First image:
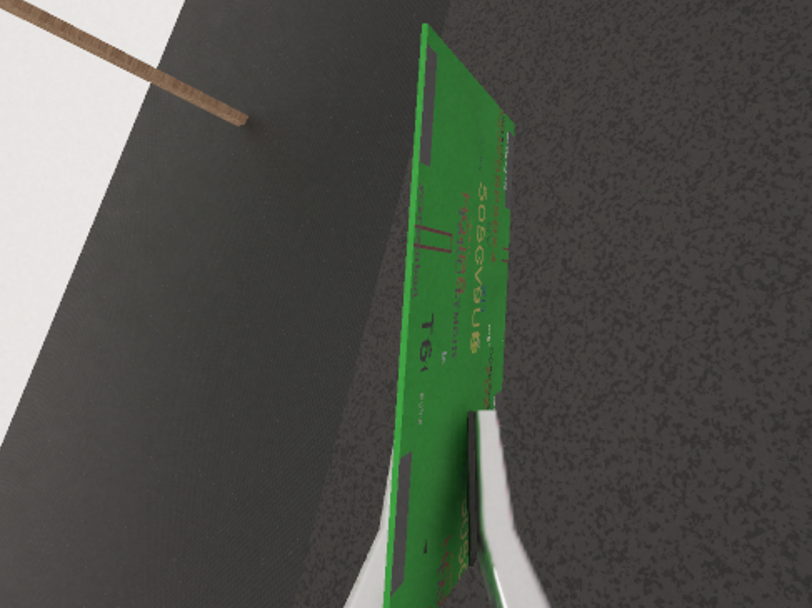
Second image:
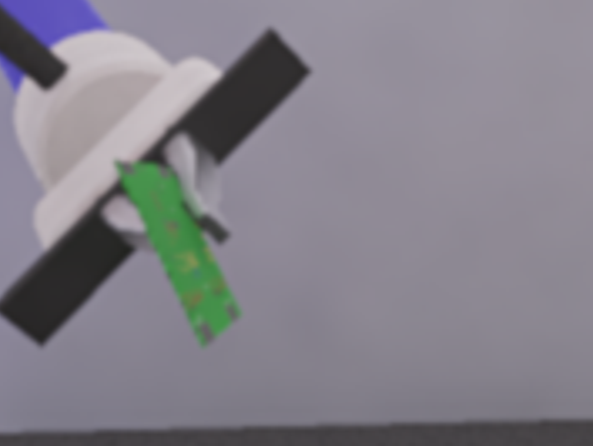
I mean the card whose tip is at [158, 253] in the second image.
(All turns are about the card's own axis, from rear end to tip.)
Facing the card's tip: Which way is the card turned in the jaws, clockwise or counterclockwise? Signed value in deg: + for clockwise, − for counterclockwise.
19
